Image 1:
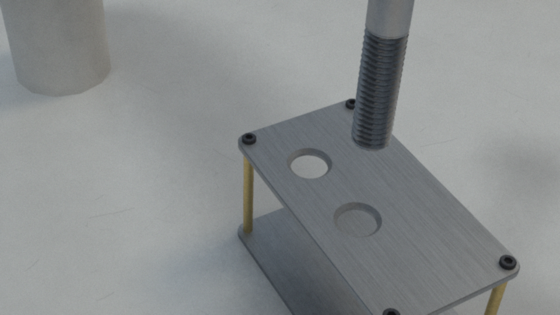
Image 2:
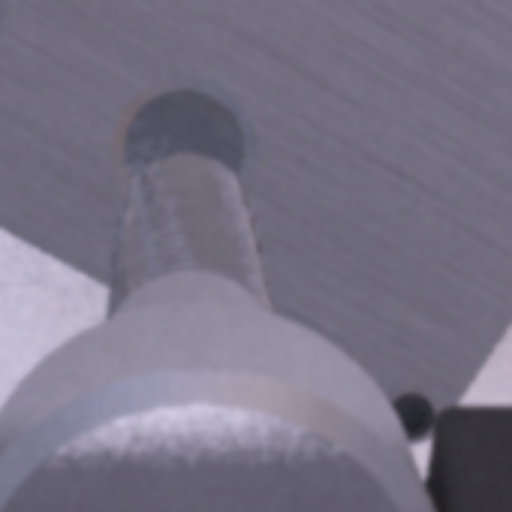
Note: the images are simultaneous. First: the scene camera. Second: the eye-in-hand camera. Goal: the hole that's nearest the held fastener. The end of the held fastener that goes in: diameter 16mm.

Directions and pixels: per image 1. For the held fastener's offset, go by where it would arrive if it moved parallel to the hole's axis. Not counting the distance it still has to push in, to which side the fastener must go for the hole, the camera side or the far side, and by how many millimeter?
To the camera side, 1 mm.
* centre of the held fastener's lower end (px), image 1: (370, 139)
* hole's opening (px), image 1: (357, 219)
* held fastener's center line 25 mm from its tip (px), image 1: (378, 88)
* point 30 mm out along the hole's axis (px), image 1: (365, 167)
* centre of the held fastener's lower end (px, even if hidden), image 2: (186, 219)
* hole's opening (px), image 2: (184, 153)
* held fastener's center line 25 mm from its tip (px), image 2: (188, 275)
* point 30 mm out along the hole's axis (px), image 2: (184, 199)
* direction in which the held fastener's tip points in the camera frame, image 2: [0.00, -0.39, 0.92]
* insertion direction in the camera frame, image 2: [0.00, -0.39, 0.92]
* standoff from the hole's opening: 45 mm
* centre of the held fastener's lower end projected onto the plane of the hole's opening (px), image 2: (185, 146)
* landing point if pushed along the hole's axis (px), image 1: (359, 218)
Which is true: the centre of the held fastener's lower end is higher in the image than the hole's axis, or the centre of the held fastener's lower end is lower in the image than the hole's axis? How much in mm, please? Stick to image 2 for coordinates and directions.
1 mm higher
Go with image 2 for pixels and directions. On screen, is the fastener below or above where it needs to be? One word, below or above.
above
